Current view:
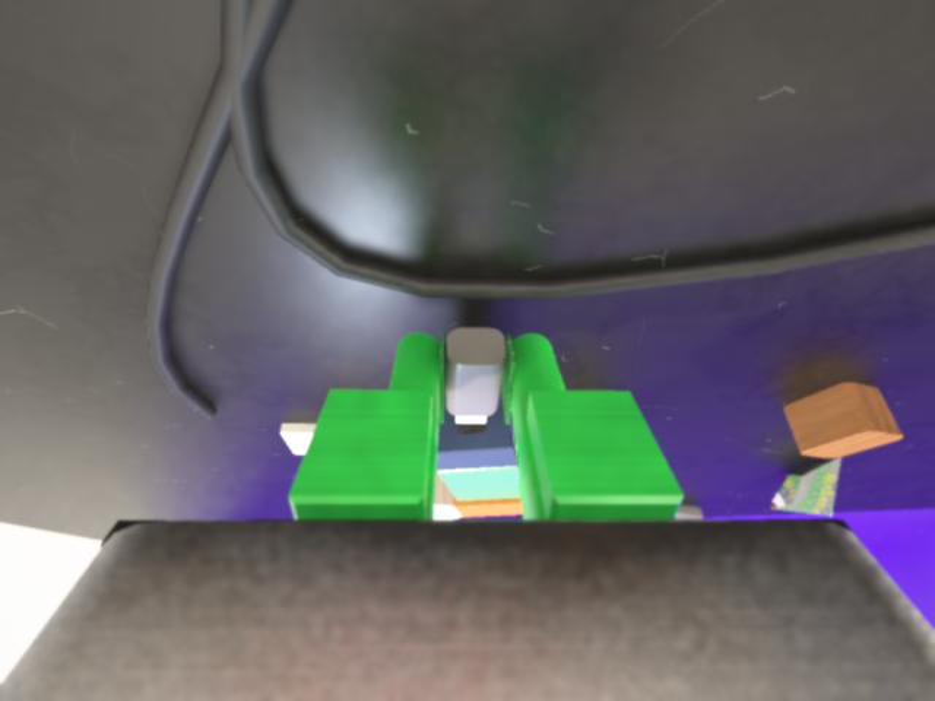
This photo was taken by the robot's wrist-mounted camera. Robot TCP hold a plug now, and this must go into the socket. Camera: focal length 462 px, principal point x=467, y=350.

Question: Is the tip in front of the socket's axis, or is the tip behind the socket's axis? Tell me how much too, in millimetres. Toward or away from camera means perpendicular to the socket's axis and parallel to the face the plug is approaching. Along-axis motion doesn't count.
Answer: Behind, 1.1 mm

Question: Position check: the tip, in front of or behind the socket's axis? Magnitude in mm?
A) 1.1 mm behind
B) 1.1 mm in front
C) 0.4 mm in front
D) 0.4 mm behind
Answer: A

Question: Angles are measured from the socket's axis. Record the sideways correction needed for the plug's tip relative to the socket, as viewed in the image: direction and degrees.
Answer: Right, 9°

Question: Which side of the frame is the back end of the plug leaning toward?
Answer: Right
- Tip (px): x=470, y=415
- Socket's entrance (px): x=471, y=425
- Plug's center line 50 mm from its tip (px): x=475, y=351
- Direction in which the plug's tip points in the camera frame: [-0.03, 0.51, 0.86]
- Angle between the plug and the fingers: 63 deg
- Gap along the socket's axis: 7.6 mm
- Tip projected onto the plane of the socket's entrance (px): x=472, y=422
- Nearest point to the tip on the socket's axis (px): x=469, y=418
